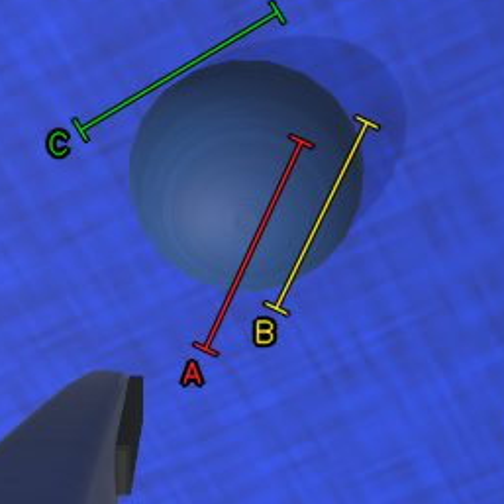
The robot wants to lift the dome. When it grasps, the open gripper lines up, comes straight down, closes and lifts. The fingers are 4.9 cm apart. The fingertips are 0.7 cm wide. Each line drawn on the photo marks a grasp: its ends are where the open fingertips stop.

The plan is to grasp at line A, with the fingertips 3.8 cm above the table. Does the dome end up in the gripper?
No.
